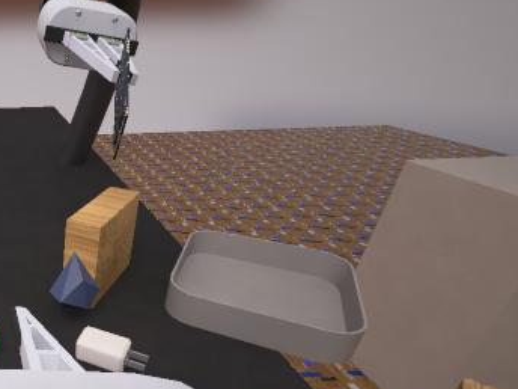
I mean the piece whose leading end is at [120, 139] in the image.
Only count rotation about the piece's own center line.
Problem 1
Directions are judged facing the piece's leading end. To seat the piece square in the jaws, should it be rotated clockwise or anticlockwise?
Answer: Clockwise
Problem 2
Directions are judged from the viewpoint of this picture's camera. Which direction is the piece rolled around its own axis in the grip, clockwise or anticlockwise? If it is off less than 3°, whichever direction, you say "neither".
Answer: Anticlockwise
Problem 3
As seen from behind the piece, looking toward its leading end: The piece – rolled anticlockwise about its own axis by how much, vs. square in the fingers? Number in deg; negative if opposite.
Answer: -15.8
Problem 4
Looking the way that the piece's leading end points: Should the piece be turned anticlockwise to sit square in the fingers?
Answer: Yes
